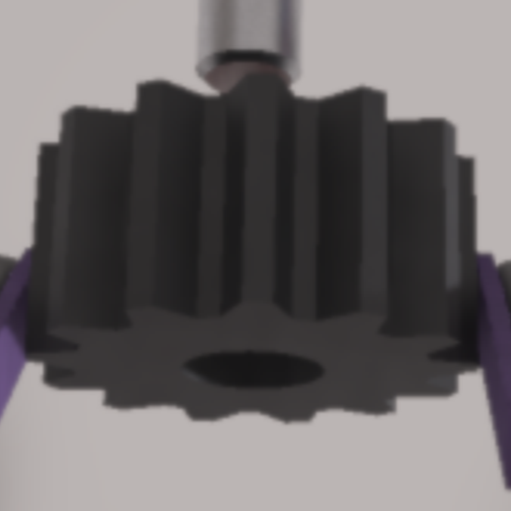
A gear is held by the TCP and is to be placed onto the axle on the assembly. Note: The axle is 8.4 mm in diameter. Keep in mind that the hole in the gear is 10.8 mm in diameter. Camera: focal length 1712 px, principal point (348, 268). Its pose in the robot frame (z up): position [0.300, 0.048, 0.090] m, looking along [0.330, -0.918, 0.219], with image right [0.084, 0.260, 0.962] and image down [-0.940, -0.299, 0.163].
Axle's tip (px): (248, 80)
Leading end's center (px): (258, 165)
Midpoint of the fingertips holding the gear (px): (259, 283)
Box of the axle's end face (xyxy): [204, 61, 291, 98]
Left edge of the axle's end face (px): (204, 79)
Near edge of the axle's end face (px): (248, 61)
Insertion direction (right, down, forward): [0.01, -0.95, 0.31]
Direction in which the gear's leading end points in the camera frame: [0.01, -0.95, 0.32]
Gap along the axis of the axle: 7 mm
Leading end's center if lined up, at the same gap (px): (246, 166)
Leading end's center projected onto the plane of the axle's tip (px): (260, 79)
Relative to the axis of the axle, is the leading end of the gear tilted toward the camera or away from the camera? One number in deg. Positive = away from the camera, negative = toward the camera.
1
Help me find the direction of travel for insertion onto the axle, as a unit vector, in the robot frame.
[1.00, 0.00, -0.08]
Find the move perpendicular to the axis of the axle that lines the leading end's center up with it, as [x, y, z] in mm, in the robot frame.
[-0.1, -0.5, -0.8]
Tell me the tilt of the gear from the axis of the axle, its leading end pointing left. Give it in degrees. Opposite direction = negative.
0
